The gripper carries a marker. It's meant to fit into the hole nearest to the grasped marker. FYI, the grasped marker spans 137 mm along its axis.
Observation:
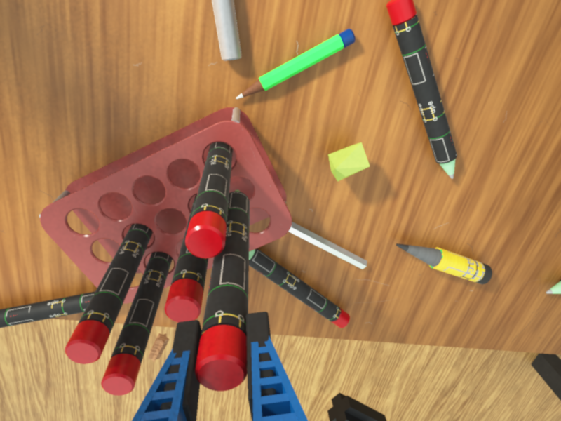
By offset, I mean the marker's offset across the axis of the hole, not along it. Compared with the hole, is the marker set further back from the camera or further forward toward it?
Further forward
